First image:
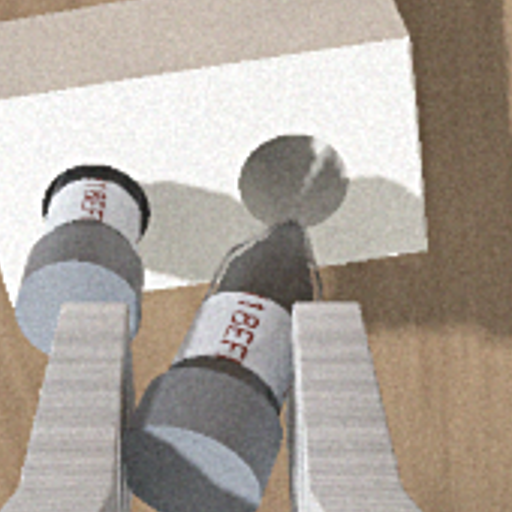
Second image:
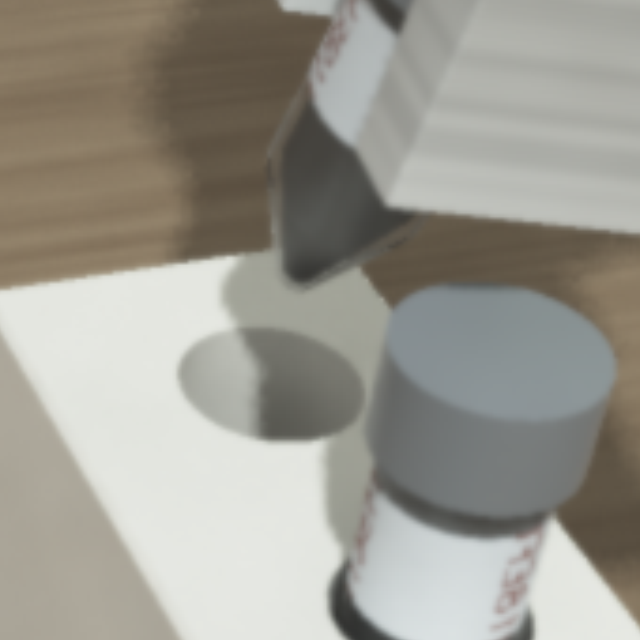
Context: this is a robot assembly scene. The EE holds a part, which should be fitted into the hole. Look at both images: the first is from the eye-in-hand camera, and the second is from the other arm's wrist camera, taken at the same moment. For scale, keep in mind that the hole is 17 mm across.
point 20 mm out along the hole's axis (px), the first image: (303, 254)
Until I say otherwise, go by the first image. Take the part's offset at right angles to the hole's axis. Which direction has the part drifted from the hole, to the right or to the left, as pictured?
It has drifted to the left.
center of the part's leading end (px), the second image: (295, 275)
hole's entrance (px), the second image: (271, 383)
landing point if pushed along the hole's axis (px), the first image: (288, 182)
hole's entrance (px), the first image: (293, 183)
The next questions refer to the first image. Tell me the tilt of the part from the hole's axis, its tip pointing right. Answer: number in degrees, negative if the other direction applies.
19
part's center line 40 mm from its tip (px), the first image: (208, 429)
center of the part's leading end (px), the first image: (294, 225)
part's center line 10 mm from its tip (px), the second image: (336, 203)
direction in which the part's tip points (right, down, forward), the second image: [-0.21, 0.53, 0.82]
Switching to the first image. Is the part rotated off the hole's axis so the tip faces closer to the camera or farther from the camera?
closer
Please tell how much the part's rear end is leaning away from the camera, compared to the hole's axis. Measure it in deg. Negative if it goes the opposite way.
4
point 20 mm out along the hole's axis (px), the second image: (307, 197)
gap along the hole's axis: 12.5 mm
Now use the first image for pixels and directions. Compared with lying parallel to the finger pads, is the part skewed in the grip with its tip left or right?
right
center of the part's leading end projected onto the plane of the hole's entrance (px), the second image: (272, 388)
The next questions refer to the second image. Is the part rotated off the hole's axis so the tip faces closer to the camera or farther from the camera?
farther
